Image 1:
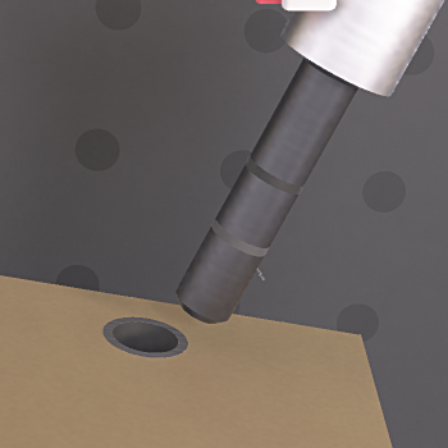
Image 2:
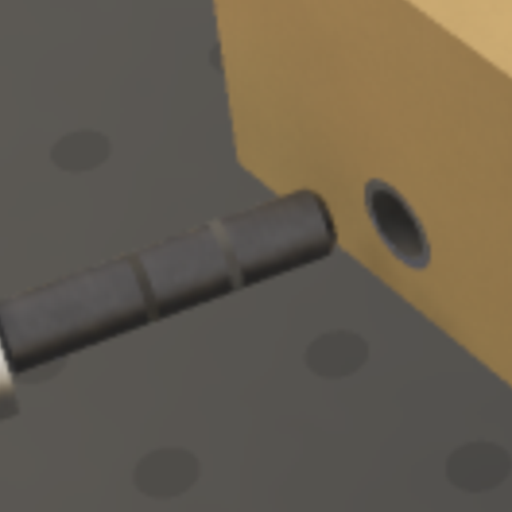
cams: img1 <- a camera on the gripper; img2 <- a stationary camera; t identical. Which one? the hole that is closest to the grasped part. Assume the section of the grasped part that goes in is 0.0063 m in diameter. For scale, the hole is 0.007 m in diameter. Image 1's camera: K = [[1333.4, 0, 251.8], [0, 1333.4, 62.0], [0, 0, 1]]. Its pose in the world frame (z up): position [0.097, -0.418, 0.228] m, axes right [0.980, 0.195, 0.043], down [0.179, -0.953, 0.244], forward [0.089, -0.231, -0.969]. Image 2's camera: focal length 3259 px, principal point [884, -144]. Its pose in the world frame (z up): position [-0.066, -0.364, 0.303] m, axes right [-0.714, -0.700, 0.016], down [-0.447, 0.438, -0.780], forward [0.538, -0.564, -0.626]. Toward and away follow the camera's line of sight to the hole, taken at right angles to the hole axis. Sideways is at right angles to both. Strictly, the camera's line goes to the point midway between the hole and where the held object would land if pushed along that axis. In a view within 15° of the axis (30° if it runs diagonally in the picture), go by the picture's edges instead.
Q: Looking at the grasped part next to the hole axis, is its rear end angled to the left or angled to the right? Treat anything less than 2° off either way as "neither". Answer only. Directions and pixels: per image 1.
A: Right
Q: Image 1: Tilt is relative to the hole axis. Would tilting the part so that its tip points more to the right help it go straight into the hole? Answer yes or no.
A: yes
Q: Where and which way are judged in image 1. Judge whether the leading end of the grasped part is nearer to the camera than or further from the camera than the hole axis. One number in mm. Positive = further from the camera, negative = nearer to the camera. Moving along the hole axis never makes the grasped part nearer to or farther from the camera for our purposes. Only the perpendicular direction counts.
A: 0.4
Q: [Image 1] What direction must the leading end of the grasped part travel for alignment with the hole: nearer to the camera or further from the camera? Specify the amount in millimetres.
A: Nearer, 0.4 mm
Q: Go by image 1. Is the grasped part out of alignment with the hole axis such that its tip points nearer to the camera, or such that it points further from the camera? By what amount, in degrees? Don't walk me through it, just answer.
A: Nearer, 3°
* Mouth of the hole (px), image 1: [145, 337]
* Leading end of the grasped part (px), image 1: [198, 311]
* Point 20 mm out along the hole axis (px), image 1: [180, 159]
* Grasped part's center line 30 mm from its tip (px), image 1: [335, 64]
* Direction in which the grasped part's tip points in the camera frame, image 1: [-0.47, 0.87, 0.17]
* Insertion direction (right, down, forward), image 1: [-0.20, 0.95, 0.23]
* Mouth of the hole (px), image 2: [397, 224]
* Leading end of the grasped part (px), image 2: [327, 217]
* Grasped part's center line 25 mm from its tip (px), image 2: [50, 321]
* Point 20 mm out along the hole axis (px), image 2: [210, 343]
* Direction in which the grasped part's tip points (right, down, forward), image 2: [0.88, -0.31, 0.37]
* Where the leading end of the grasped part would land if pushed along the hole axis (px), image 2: [361, 196]
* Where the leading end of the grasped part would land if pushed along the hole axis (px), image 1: [191, 344]
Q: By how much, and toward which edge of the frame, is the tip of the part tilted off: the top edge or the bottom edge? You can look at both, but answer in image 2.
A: 12° toward the bottom edge
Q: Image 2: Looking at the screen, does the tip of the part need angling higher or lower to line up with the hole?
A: Higher
